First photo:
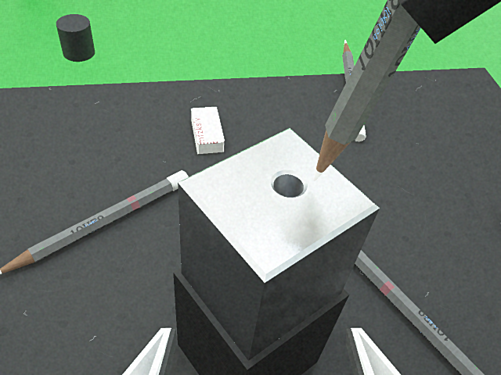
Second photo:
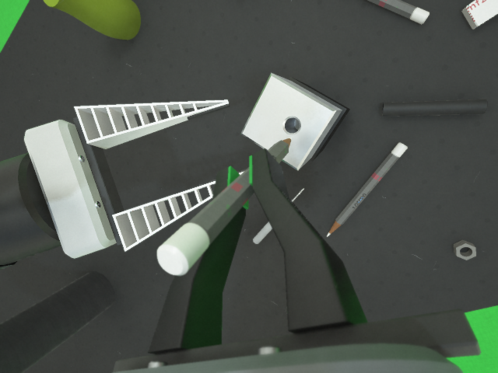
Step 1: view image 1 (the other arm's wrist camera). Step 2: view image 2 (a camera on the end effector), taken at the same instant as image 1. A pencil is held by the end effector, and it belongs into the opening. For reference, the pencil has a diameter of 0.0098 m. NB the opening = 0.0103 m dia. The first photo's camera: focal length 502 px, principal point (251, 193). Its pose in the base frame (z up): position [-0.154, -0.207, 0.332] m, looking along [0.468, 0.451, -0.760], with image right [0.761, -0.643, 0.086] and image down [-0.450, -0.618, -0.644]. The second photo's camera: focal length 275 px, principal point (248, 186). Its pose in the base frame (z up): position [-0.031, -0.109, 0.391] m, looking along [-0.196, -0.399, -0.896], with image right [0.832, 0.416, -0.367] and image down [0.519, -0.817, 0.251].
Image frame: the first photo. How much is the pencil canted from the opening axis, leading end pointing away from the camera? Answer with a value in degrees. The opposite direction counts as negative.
2
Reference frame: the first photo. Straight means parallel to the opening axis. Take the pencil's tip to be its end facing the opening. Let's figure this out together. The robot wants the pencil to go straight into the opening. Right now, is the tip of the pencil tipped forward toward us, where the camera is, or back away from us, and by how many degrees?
Back away from us, 2 degrees.
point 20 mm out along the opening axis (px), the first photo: (298, 140)
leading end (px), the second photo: (291, 138)
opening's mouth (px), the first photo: (289, 183)
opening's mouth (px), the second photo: (291, 125)
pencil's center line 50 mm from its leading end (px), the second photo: (267, 162)
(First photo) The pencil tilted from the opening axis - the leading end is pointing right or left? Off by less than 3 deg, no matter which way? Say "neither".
left
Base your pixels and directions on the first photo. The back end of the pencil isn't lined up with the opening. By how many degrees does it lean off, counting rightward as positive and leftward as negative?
+9°
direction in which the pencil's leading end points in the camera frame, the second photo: [0.37, -0.40, 0.84]
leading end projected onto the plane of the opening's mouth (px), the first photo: (311, 189)
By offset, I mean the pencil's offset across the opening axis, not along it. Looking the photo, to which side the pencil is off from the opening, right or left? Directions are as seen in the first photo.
Right
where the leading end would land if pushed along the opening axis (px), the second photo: (292, 137)
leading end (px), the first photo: (314, 180)
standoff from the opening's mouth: 4.8 mm
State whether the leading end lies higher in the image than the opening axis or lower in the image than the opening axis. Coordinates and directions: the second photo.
lower
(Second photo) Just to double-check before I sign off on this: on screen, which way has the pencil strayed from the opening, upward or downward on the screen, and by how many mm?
Downward, 7.8 mm
